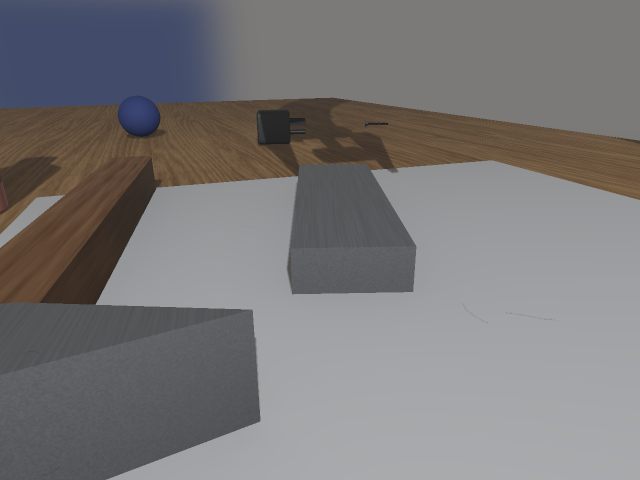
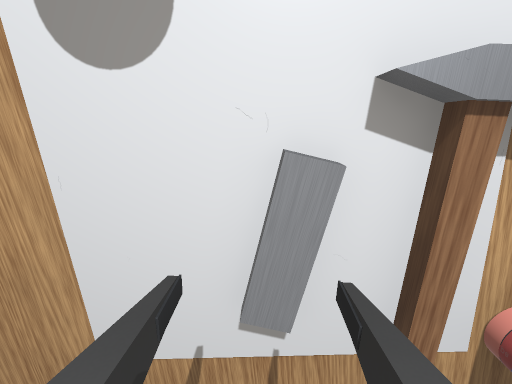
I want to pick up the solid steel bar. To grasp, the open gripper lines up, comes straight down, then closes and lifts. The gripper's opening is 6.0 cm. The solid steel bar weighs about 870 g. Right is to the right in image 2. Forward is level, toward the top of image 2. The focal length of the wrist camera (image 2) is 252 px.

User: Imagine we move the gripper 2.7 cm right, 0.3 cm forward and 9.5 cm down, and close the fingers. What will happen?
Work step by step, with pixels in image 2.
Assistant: Open fingertips: [257, 202] and [338, 204]
Their height above the table: 1.1 cm
Way in: clear.
The fingers overlap it by 0.7 cm from their tips.
Width at the pads: 4.6 cm
Once gripped, the pads press on it about 10° from head-on.
Weight: about 870 g
Center of mass: [286, 246], 3.8 cm horizontally from the middle of where it's gripped
That's more twist than the pads can resist.
Answer: It swings in the fingers, since they grip too far from its center of mass.
